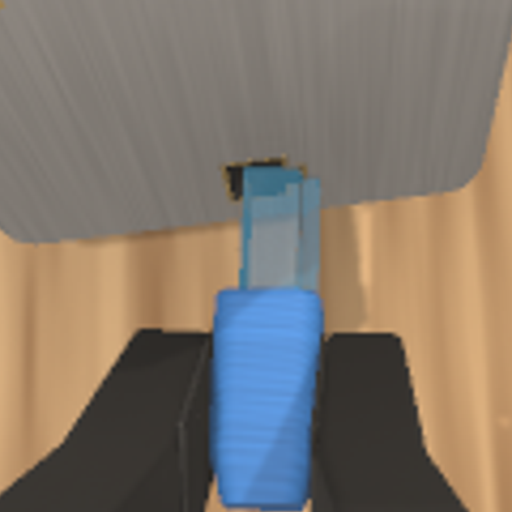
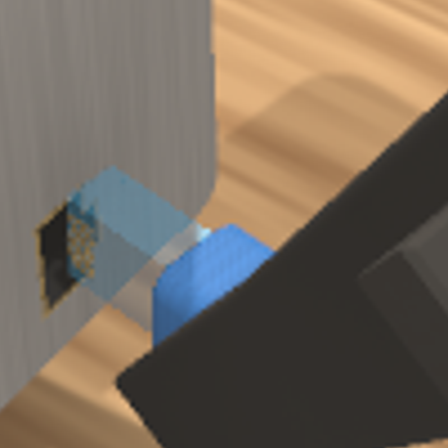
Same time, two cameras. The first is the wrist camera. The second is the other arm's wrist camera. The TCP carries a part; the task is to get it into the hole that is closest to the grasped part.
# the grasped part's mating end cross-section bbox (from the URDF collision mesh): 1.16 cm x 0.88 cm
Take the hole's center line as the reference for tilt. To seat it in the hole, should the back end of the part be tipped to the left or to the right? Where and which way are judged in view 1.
right
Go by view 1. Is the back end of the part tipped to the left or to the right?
left
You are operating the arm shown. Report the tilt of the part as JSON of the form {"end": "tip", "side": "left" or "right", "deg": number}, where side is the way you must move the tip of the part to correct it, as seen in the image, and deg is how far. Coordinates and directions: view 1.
{"end": "tip", "side": "left", "deg": 8.9}
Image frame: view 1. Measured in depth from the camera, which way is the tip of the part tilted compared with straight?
Toward the camera
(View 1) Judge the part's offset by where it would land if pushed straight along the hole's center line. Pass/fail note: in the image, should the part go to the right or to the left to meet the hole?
To the left
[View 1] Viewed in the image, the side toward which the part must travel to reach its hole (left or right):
Left
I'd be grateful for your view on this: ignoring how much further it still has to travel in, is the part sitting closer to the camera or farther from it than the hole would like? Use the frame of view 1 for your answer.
closer
